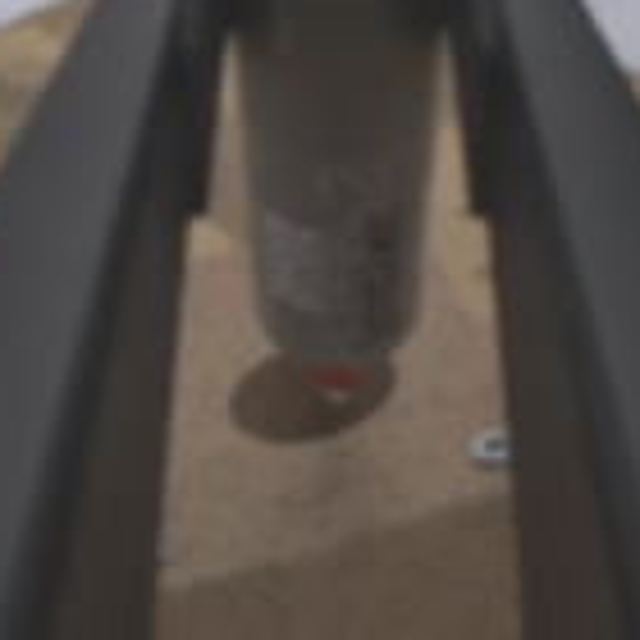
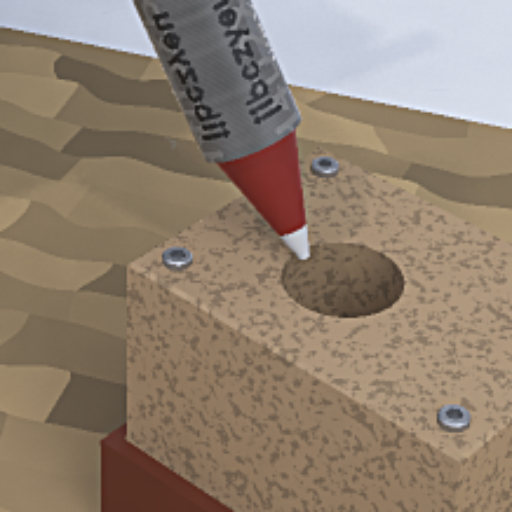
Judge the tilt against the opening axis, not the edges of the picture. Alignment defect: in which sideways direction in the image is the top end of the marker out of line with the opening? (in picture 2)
Left
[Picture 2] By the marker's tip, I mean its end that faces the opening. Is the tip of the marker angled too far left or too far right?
Too far right
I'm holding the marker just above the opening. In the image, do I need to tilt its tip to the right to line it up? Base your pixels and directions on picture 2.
No
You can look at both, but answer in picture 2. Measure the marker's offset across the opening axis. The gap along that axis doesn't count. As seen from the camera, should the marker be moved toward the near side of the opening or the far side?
near
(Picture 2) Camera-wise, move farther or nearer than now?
Nearer
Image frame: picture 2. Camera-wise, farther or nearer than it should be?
Farther
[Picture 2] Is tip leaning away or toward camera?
toward
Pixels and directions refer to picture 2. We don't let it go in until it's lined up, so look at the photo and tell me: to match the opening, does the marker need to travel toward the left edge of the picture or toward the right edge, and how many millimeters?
Toward the right edge, 6 mm
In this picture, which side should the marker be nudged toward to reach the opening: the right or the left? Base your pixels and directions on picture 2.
It should be nudged toward the right.
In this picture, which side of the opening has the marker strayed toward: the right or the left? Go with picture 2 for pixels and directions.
It has strayed toward the left.
